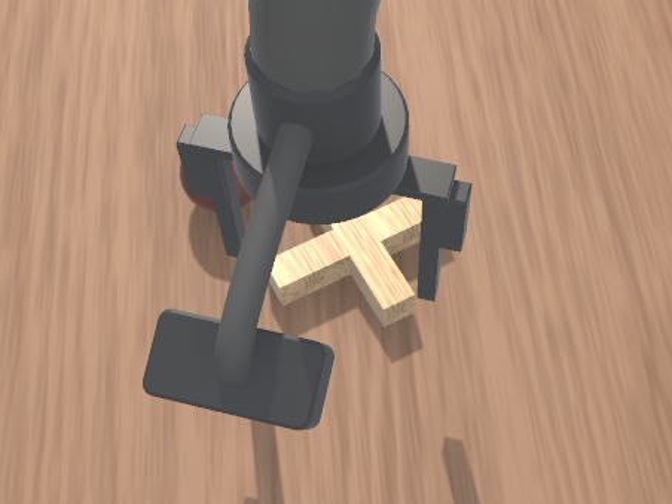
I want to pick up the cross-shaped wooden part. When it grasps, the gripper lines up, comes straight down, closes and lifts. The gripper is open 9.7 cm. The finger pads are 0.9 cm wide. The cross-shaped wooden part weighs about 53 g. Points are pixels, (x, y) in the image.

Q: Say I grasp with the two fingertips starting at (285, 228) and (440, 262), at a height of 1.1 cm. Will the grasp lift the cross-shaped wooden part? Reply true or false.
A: true
